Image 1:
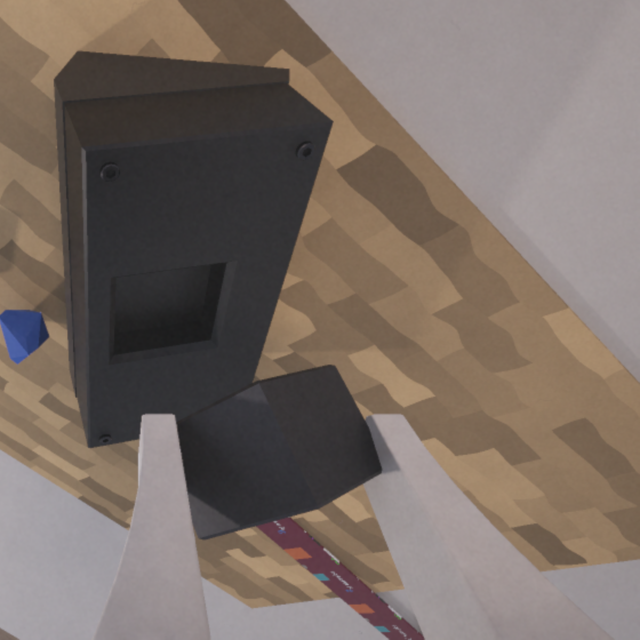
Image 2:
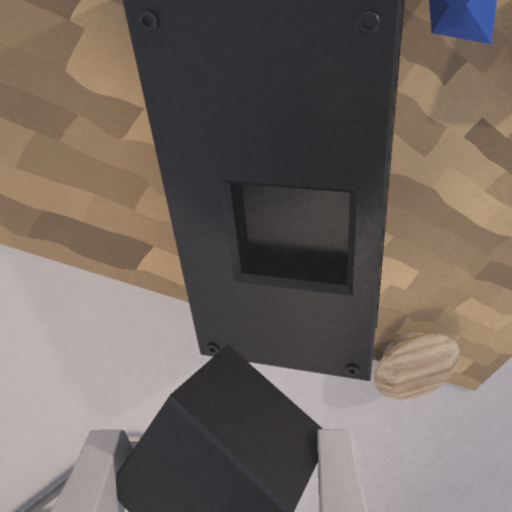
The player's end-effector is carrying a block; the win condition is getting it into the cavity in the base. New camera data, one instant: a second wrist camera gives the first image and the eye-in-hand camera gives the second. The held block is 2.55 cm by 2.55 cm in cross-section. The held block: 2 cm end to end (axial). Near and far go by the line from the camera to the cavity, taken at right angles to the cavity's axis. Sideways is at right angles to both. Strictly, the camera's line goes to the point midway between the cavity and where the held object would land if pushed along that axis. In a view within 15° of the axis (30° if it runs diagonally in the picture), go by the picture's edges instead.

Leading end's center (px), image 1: (244, 397)
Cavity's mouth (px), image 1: (169, 315)
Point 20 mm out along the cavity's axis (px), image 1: (194, 373)
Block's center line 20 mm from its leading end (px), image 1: (294, 503)
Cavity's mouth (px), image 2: (289, 240)
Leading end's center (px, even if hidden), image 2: (246, 428)
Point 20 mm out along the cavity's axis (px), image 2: (269, 298)
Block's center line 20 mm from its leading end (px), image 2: (191, 499)
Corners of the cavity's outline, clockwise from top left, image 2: (227, 187), (349, 196), (346, 290), (239, 277)
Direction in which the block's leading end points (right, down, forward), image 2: [0.37, -0.15, 0.92]
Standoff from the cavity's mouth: 40 mm
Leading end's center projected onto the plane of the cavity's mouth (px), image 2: (288, 290)
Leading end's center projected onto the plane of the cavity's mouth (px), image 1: (178, 266)

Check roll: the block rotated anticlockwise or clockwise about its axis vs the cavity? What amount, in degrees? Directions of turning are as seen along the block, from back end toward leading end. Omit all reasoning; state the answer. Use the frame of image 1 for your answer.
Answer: Clockwise, 29°

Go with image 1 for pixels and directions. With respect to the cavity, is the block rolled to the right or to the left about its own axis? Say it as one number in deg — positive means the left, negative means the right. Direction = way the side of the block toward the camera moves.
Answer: -29

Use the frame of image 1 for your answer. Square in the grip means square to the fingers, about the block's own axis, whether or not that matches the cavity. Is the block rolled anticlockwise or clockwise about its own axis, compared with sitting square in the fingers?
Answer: Clockwise

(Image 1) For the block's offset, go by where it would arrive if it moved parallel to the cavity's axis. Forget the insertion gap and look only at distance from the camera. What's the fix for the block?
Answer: Move it away from the camera.

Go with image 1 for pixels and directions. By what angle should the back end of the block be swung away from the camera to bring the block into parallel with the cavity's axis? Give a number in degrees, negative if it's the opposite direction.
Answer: -25

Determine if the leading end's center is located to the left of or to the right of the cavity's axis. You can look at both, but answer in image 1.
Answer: Right

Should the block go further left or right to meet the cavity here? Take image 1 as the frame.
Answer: left
